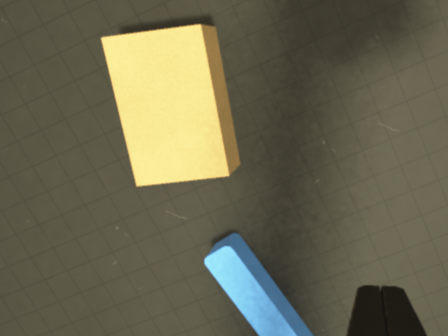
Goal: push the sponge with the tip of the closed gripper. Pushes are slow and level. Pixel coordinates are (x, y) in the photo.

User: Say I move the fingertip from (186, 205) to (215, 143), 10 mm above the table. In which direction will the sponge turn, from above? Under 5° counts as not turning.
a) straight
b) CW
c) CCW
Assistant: c
